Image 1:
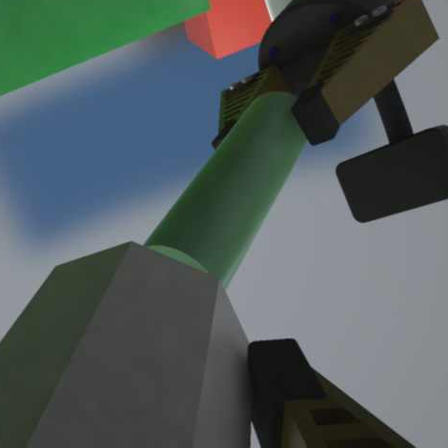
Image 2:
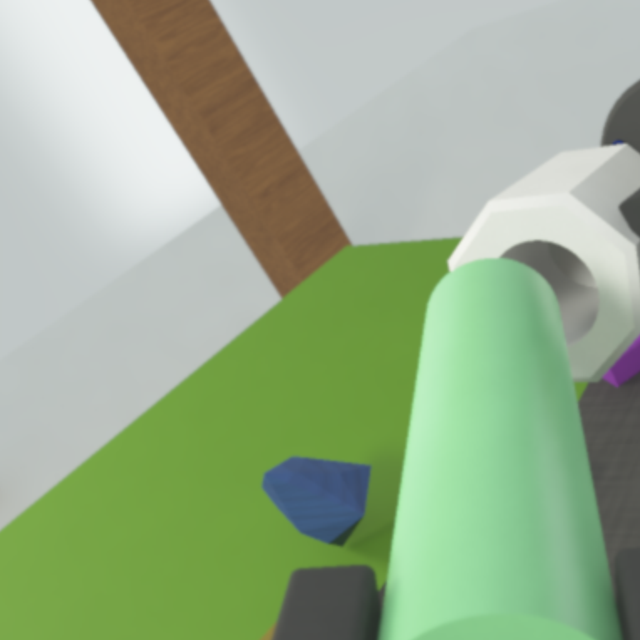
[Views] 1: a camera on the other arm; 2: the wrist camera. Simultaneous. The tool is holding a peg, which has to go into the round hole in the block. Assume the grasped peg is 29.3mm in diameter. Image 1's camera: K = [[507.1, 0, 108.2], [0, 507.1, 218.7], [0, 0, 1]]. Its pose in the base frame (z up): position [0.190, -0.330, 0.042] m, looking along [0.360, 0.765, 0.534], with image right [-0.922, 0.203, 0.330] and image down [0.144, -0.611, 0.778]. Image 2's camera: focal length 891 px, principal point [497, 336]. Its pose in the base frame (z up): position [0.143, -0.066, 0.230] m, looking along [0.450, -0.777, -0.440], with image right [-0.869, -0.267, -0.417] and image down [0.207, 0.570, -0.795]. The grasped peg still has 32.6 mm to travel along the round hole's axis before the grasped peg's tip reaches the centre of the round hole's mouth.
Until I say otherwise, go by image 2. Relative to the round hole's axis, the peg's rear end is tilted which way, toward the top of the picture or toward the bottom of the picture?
Down
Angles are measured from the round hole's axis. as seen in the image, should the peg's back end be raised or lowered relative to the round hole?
it should be raised.
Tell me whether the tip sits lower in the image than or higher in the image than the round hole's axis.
Higher
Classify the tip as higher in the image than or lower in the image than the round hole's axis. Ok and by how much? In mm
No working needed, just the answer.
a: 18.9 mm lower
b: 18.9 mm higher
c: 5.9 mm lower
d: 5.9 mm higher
d
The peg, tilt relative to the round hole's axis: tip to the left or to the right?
Left
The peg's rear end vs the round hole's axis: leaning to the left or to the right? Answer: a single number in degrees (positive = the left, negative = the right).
-21.5
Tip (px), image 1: [173, 283]
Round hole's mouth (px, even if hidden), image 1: [141, 333]
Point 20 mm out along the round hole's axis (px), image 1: [156, 289]
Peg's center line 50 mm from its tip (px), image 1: [232, 193]
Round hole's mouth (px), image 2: [542, 296]
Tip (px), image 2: [493, 320]
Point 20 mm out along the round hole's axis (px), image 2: [515, 325]
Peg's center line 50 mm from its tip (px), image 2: [495, 443]
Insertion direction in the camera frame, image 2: [0.35, -0.38, 0.86]
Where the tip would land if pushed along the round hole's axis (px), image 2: [540, 273]
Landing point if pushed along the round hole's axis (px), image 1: [152, 352]
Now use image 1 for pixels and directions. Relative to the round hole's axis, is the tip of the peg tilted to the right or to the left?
Left
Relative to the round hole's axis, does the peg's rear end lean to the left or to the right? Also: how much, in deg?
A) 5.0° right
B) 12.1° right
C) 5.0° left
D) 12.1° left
B
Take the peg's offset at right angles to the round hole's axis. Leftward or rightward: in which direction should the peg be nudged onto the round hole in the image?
Leftward
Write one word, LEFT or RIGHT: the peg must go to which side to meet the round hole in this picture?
LEFT
